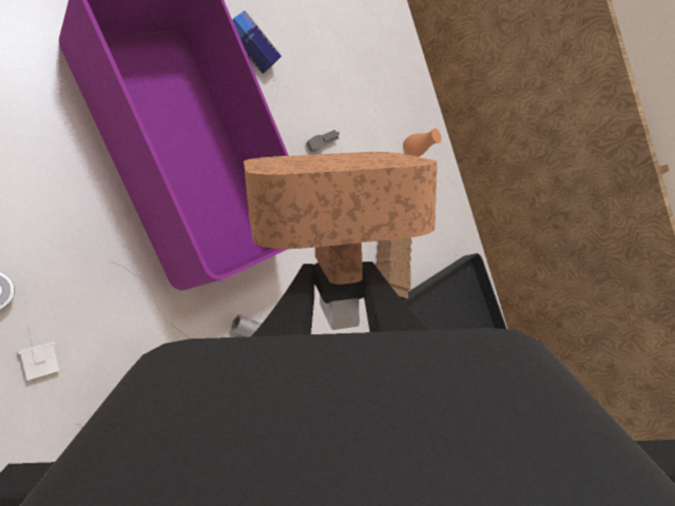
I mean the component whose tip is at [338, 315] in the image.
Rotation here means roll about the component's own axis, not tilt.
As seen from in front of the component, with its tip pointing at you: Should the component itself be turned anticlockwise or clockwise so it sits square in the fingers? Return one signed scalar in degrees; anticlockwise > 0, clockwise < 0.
12

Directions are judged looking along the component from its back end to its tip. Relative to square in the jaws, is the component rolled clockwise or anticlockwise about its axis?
anticlockwise

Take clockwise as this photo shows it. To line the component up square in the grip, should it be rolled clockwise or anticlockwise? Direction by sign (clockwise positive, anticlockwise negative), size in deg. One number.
12
